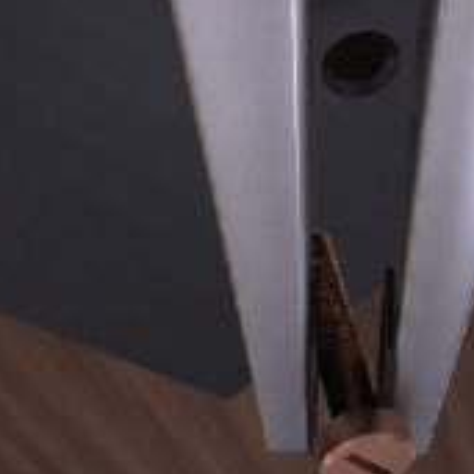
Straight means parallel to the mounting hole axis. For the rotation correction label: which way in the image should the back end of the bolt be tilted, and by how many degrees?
Left, 2°
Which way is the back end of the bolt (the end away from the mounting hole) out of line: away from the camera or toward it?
Toward it
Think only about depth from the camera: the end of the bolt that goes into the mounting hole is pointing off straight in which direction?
Away from the camera
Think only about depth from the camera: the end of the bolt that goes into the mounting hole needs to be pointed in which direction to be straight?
Toward the camera
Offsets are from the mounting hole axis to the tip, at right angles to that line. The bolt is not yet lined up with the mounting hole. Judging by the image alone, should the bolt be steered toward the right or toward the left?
Toward the right
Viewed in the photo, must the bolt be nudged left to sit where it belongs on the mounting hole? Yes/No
No
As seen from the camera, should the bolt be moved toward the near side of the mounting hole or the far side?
near
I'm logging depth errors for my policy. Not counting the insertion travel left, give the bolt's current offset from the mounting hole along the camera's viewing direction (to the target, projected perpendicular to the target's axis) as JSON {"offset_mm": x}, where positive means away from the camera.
{"offset_mm": 8.2}
